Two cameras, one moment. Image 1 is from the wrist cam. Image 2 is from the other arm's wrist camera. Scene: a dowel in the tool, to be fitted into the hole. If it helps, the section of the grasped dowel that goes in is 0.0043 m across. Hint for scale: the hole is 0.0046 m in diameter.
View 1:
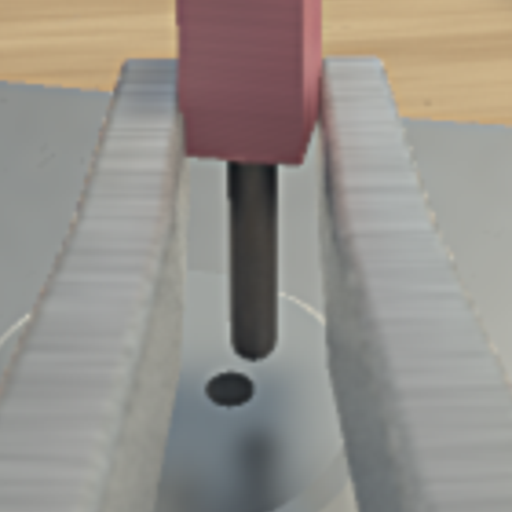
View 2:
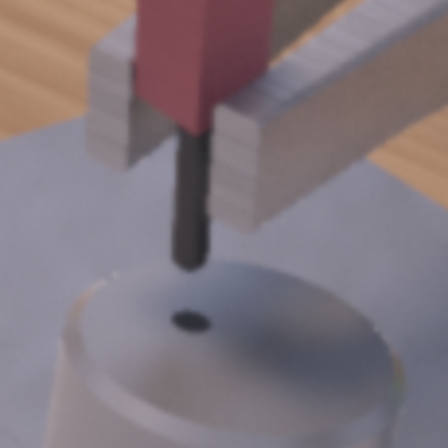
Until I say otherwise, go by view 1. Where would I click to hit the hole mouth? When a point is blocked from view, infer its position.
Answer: (230, 389)
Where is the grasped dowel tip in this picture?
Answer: (253, 356)
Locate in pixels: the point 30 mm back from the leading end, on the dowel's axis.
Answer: (251, 58)
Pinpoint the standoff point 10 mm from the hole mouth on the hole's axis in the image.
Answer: (226, 311)
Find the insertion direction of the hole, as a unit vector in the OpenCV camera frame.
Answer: [0.03, 0.88, 0.47]
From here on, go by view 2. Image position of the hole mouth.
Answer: (191, 321)
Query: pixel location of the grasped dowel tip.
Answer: (189, 267)
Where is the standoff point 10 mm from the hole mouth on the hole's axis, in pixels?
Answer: (205, 246)
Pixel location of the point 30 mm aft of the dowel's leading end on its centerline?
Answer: (202, 44)
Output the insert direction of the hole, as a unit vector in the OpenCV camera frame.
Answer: [-0.11, 0.86, 0.49]
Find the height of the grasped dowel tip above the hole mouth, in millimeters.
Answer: 5.5 mm
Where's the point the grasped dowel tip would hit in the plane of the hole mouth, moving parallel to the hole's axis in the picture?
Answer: (181, 309)
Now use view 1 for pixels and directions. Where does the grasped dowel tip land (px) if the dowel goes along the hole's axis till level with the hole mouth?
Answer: (255, 398)
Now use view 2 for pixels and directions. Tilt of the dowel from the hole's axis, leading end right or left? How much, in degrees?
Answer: Right, 6°
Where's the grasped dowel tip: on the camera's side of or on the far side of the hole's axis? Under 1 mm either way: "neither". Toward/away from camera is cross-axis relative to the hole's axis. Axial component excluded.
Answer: Far side
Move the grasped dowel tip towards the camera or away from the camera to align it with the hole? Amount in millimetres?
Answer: Towards, 2.3 mm
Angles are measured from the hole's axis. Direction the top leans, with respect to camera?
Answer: Toward the camera.
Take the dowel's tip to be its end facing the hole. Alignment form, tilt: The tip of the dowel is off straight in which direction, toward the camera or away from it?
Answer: The tip is off straight by 7° away from the camera.
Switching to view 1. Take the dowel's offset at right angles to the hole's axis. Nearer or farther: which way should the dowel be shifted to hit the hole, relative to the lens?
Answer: Farther
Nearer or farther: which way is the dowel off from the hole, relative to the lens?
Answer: Nearer
